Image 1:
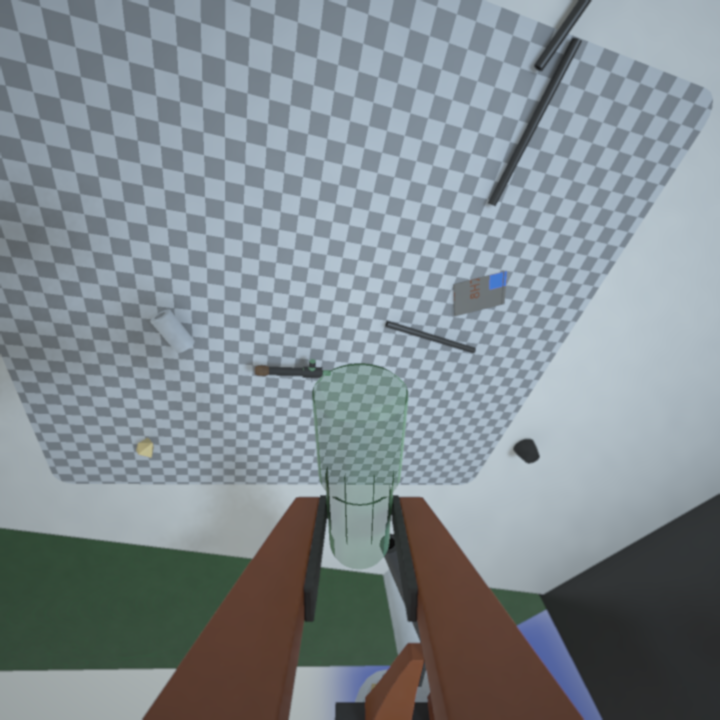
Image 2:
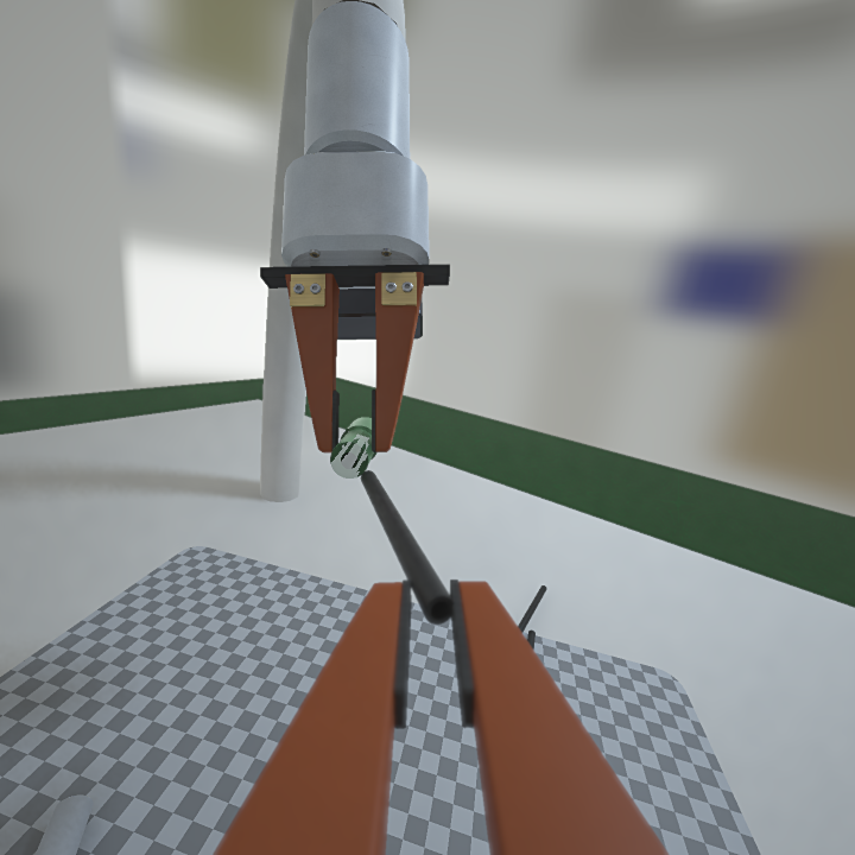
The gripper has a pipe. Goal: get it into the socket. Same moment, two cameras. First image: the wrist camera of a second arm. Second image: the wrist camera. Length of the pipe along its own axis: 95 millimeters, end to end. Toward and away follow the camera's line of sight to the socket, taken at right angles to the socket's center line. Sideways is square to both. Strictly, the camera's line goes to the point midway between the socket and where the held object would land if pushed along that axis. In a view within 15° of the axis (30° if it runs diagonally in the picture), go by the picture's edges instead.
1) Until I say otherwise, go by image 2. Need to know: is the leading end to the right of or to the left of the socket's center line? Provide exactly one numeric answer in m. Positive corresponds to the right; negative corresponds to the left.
0.0107
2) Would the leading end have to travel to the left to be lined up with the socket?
Yes
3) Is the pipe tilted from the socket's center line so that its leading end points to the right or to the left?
Left
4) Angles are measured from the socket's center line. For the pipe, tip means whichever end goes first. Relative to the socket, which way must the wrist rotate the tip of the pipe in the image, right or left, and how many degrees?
Right, 13 degrees
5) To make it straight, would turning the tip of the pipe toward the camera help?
Yes
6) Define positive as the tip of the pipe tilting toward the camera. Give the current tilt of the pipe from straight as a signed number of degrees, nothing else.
-10
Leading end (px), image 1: (389, 543)
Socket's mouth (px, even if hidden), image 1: (359, 539)
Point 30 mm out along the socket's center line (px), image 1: (358, 592)
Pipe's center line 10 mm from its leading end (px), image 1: (396, 561)
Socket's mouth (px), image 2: (349, 460)
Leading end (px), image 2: (368, 477)
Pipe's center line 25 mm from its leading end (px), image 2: (378, 496)
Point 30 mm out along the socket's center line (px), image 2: (334, 483)
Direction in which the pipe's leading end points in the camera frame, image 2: [-0.28, -0.16, 0.95]
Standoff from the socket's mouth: 0.0100 m
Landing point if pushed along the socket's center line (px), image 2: (371, 470)
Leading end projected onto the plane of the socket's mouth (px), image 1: (391, 524)
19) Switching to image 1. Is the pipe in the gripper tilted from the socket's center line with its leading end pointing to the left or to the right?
Left
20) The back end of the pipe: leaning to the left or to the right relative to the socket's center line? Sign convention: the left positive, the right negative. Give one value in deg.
-16
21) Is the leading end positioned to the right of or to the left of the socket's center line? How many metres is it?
0.0092 m right
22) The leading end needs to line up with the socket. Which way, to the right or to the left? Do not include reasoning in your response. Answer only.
Left
